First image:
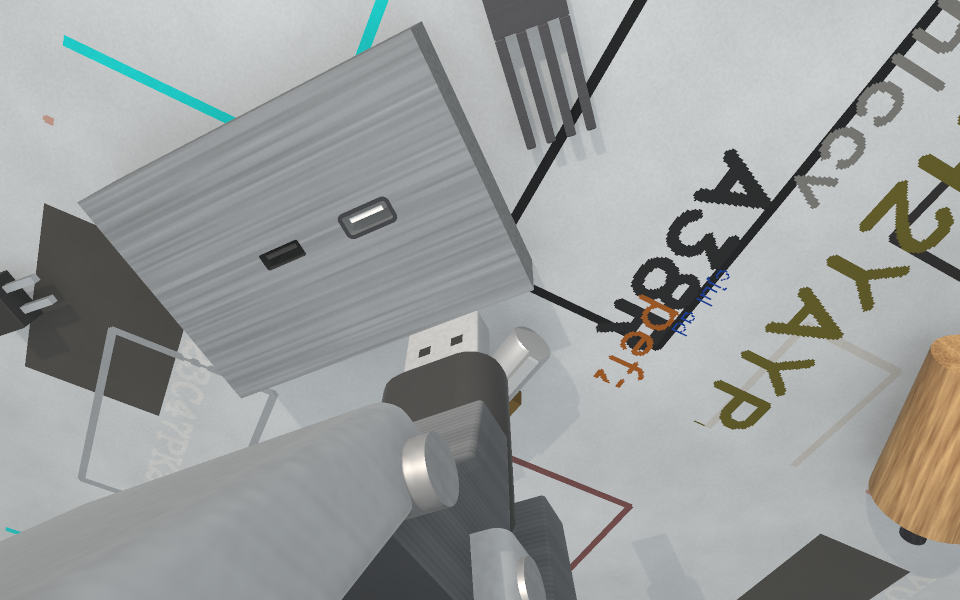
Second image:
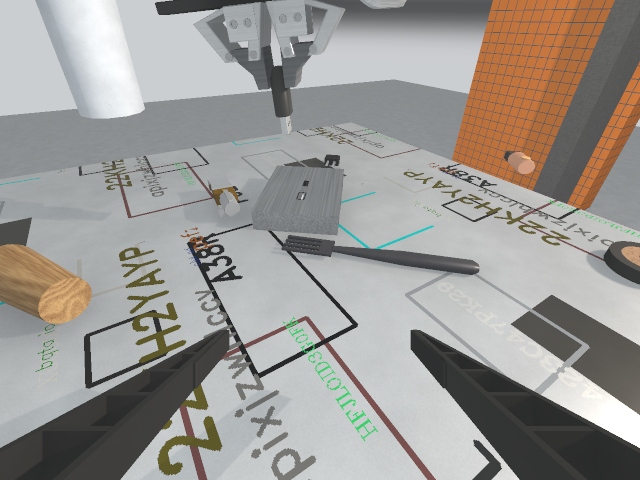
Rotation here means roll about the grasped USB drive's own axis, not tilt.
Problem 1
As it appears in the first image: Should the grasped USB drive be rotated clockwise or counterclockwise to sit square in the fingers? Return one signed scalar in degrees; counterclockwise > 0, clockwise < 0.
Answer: 0
